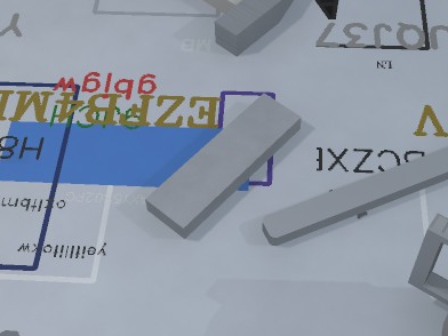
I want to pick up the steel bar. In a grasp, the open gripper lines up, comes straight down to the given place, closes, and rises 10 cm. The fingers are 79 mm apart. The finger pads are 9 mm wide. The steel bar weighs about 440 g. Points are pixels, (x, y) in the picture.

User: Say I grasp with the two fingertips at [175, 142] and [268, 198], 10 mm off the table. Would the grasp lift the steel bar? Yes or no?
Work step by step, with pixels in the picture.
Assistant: Way in: clear.
The fingers overlap it by 3 mm from their tips.
Width at the pads: 34 mm
Once gripped, the pads press on it head-on.
Weight: about 440 g
Center of mass: [226, 162], 9 mm horizontally from the middle of where it's gripped
The pads can hold that.
Answer: Yes
